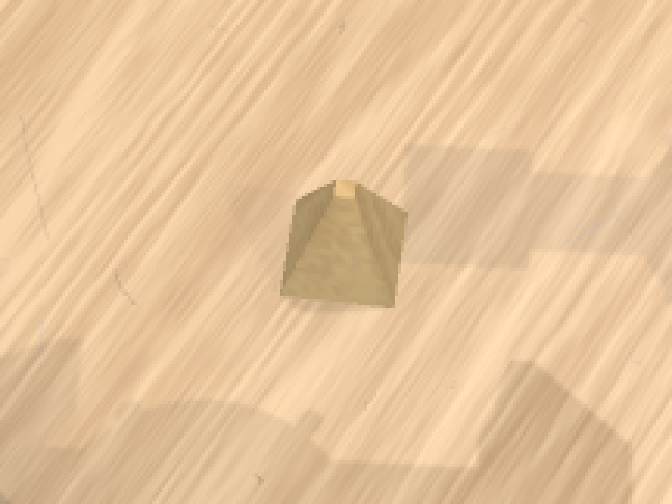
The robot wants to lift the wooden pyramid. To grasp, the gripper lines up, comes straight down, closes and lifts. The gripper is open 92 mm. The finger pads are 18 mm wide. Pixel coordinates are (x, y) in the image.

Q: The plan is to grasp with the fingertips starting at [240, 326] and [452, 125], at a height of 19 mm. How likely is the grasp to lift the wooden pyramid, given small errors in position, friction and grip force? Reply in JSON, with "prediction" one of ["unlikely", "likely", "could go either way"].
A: {"prediction": "could go either way"}
